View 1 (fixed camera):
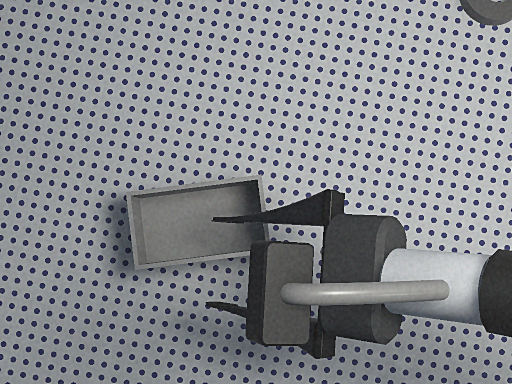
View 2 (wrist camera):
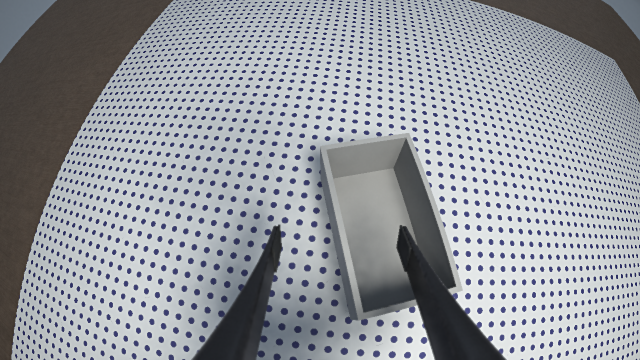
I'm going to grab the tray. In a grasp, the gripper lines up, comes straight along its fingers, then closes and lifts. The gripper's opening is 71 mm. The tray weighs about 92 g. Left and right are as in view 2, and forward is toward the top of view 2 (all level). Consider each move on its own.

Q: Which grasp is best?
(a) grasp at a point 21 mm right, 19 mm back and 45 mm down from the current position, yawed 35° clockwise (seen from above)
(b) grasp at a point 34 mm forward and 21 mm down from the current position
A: (b)

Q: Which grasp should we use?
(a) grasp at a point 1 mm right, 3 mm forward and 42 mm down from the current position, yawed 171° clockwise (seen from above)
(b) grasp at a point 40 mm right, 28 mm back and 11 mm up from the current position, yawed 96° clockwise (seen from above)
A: (a)

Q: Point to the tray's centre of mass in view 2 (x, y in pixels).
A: (381, 229)

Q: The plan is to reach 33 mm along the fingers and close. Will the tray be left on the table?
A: No

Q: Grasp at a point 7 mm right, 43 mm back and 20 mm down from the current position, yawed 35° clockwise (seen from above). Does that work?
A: No

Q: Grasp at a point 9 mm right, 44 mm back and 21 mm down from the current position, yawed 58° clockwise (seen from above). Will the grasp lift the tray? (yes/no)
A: no

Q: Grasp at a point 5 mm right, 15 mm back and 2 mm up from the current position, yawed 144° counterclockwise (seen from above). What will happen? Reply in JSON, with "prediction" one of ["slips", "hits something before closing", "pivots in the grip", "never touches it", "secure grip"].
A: {"prediction": "never touches it"}

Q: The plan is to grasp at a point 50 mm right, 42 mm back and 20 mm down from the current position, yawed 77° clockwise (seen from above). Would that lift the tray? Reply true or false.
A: true

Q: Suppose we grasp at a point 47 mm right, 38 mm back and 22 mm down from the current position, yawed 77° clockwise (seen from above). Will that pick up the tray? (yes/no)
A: yes

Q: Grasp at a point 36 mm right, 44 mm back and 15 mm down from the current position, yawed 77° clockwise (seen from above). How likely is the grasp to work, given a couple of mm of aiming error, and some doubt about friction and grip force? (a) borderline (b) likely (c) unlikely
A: b
